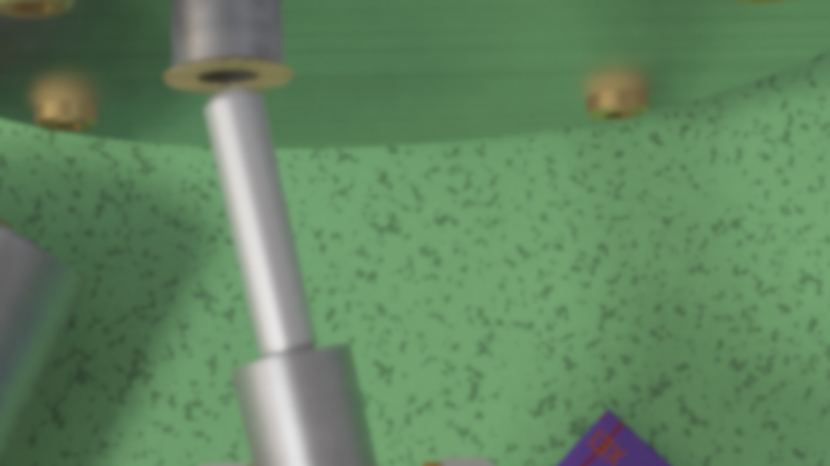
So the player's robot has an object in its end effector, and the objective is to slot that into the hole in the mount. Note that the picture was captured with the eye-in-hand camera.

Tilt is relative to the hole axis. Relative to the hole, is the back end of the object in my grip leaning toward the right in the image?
Yes
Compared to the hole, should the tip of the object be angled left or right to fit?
Right.
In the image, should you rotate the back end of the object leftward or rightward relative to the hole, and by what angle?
Leftward, 12°
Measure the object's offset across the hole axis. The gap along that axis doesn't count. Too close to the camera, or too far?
Too close.
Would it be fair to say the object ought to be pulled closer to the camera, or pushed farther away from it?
pushed
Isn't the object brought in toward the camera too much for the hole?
Yes
